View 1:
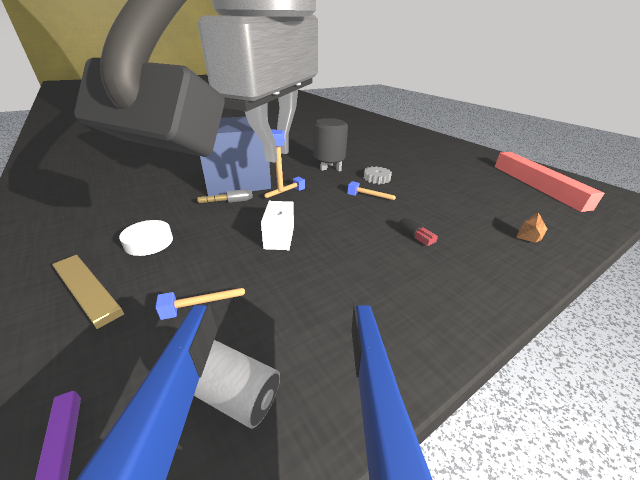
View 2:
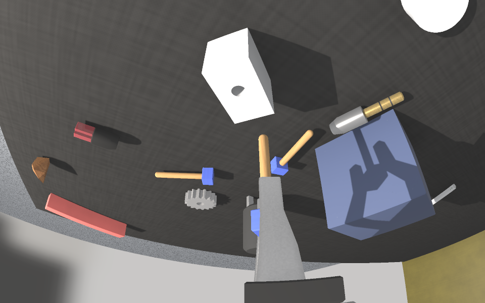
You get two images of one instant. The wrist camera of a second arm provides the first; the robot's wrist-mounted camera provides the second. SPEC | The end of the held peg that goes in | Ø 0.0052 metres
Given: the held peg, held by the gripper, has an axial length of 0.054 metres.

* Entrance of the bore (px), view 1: [277, 212]
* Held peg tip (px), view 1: [280, 191]
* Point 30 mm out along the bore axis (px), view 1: [275, 179]
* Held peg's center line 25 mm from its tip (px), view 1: [278, 166]
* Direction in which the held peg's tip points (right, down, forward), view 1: [-0.01, 0.79, 0.61]
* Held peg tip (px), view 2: [263, 135]
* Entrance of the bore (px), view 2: [238, 91]
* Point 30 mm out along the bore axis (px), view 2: [237, 142]
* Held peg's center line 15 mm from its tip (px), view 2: [264, 158]
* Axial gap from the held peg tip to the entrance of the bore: 0.47 cm
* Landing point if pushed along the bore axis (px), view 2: [262, 128]
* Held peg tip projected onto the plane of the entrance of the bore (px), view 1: [281, 196]
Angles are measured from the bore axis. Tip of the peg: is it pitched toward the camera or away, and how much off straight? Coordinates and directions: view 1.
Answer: Away, 2.6°
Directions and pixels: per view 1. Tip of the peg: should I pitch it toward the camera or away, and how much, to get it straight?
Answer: Toward, 2.6°
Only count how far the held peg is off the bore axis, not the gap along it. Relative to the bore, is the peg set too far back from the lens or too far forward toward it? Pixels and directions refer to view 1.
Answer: Too far back from the lens, 30.3 mm.
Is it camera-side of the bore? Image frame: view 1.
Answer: No.
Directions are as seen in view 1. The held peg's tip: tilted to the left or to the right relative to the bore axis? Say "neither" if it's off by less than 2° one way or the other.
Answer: neither
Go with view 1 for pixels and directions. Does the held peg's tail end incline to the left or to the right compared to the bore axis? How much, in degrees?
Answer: 1.5° left
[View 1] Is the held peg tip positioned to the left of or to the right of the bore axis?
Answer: Right
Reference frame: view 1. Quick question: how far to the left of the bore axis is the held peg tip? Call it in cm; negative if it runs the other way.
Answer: -0.35
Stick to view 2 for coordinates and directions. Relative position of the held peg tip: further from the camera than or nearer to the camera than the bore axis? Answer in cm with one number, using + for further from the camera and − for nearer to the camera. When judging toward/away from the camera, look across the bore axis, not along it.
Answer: +2.82
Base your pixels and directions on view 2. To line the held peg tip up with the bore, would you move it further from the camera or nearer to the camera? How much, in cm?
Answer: 2.82 cm nearer
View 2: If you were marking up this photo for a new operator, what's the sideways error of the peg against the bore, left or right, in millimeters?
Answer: Right, 11.6 mm
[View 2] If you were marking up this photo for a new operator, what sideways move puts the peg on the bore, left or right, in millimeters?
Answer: Left, 11.6 mm
